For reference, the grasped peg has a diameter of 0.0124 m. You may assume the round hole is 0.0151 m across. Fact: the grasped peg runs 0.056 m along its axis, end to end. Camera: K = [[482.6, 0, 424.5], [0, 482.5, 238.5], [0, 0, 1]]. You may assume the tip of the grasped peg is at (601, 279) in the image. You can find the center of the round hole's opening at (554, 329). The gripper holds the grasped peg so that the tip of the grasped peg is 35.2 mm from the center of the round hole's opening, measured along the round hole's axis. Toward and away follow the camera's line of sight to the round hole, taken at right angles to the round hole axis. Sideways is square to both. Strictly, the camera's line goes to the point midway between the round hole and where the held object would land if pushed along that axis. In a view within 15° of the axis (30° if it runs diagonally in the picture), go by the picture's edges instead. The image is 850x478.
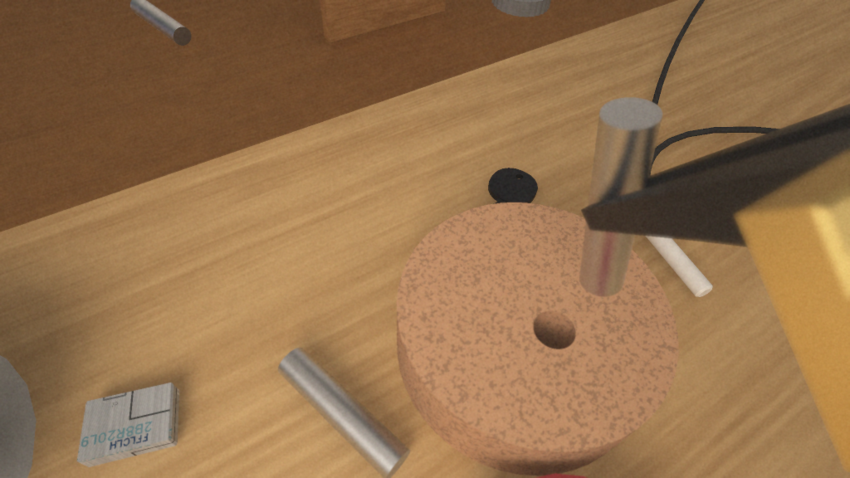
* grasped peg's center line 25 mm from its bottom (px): (611, 219)
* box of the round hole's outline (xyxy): [533, 310, 575, 349]
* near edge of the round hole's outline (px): (545, 345)
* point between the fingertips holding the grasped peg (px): (612, 204)
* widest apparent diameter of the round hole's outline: 45 px
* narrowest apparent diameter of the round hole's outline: 36 px
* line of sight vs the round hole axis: 32 deg
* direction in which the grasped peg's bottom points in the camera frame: [0.15, 0.68, 0.71]
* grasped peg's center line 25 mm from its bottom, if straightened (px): (633, 225)
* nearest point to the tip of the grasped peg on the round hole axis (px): (584, 274)
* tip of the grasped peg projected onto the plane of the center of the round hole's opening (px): (568, 334)

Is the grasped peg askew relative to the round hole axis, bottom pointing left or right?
right

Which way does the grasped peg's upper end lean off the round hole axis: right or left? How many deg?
12 deg left
